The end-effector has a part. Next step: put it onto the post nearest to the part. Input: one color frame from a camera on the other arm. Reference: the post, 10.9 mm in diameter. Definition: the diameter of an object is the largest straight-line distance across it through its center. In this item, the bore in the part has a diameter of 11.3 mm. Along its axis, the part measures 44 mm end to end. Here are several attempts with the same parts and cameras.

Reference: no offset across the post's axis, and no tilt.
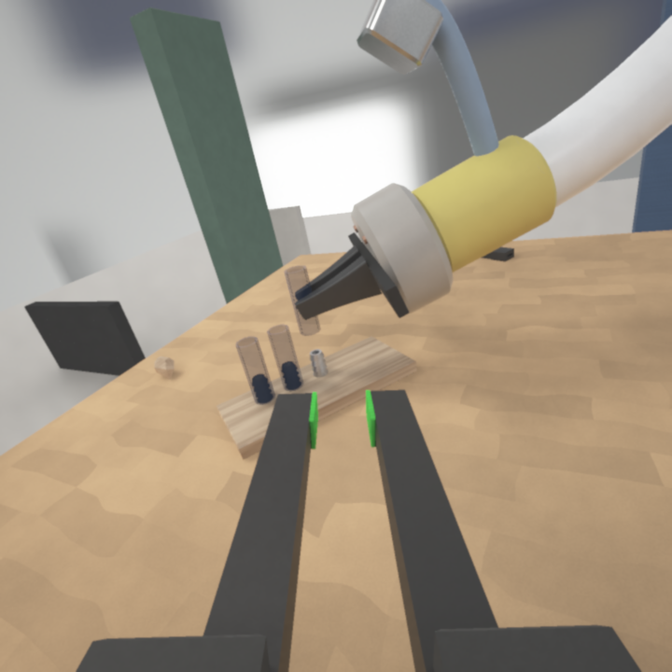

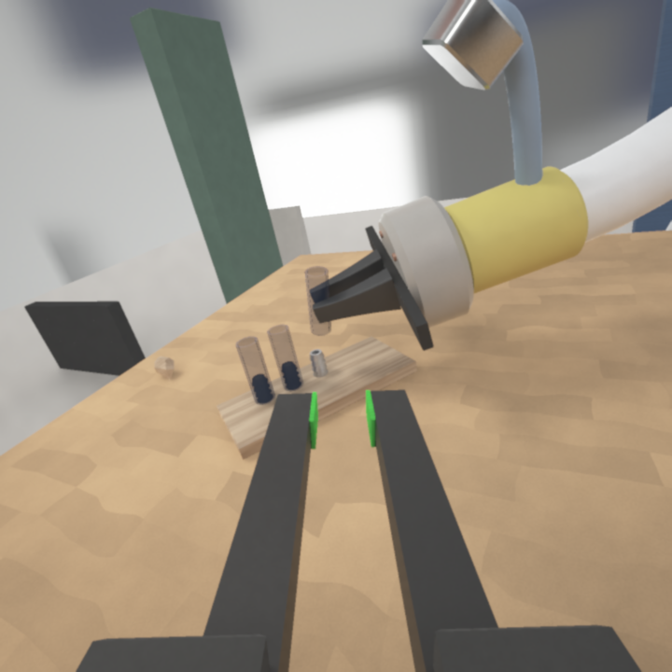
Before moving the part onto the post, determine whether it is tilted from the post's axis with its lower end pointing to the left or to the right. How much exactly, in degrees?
7° left
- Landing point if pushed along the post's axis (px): [325, 350]
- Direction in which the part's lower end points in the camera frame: [0.05, 0.81, 0.59]

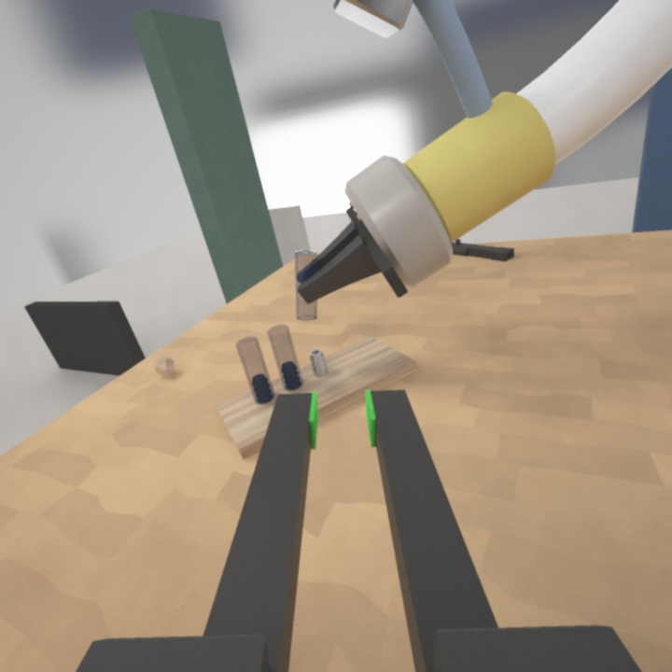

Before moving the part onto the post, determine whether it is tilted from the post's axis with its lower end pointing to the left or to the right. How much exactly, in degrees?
12° left
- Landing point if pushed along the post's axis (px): [314, 350]
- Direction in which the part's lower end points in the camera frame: [0.00, 0.96, 0.27]

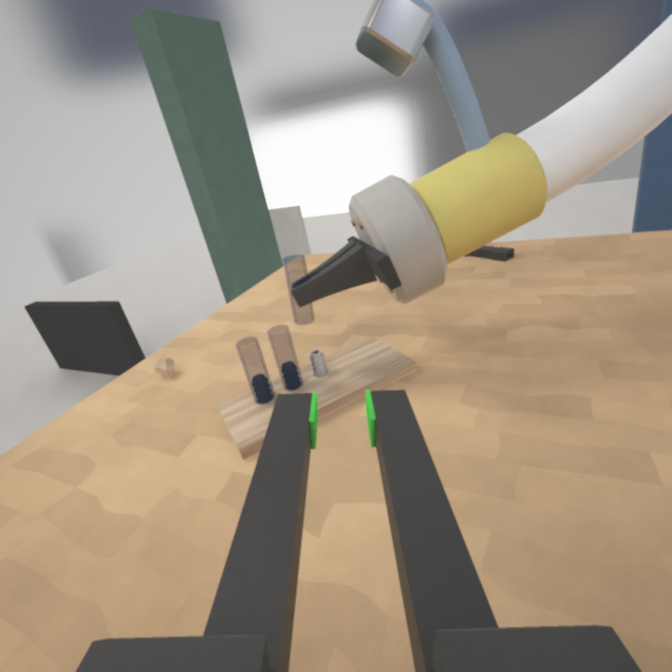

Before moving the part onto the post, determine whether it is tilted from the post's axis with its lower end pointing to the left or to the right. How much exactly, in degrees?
4° left
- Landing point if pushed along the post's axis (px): [311, 349]
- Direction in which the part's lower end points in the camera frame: [0.12, 0.89, 0.43]

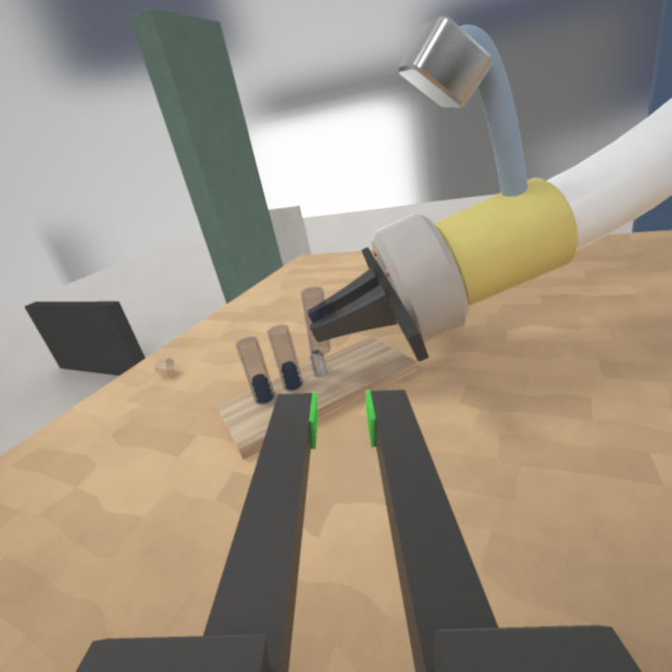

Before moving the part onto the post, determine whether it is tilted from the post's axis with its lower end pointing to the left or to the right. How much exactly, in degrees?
4° left
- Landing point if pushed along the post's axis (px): [321, 354]
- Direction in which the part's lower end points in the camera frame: [0.10, 0.85, 0.52]

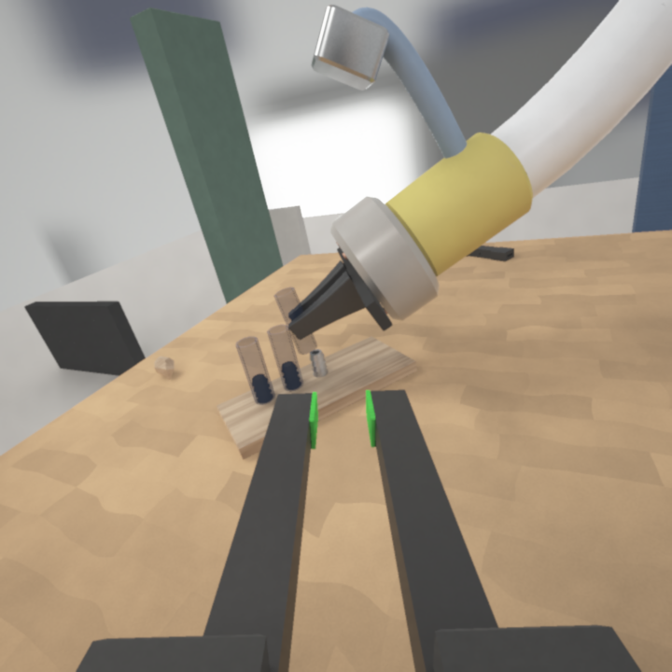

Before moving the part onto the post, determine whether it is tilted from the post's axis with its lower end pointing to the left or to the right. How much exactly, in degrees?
8° right
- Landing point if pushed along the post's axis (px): [309, 353]
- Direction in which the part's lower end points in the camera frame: [0.32, 0.85, 0.42]

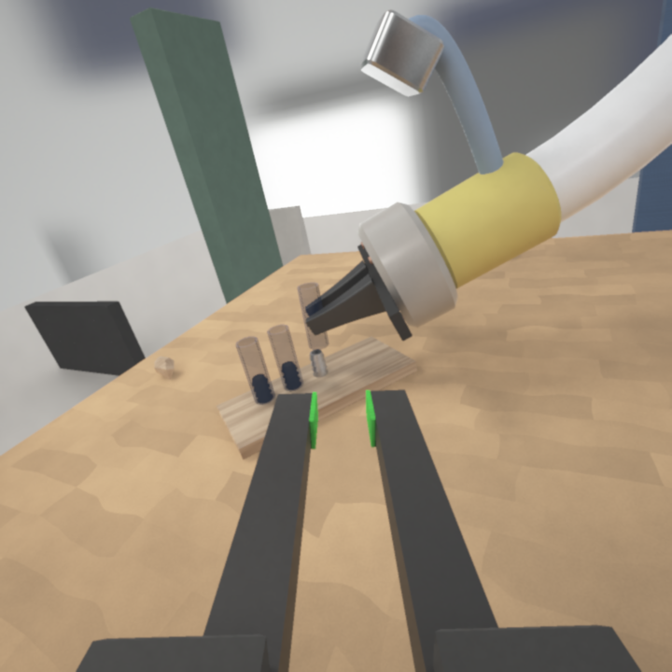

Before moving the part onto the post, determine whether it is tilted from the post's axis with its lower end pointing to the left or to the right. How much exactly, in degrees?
3° left
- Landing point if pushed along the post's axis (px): [319, 348]
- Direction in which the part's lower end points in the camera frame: [0.15, 0.90, 0.40]

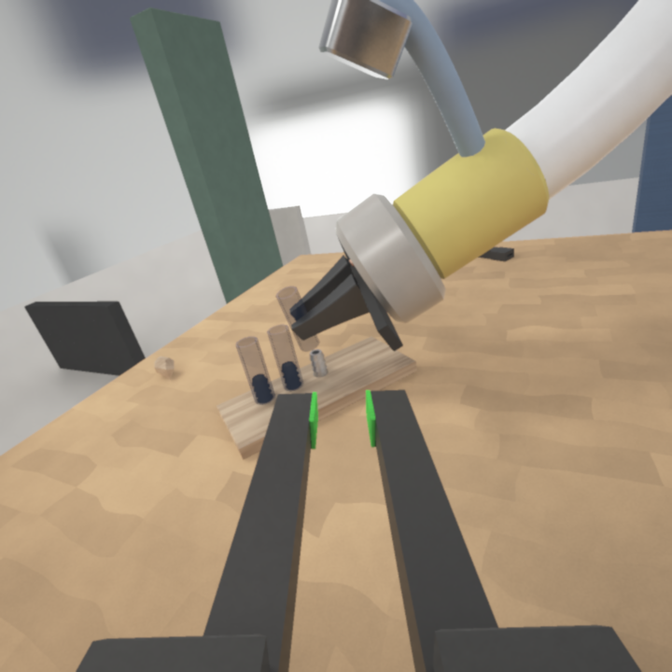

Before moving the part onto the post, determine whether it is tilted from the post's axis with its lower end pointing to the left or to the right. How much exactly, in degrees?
8° right
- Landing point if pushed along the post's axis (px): [311, 352]
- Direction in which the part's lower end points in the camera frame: [0.30, 0.76, 0.58]
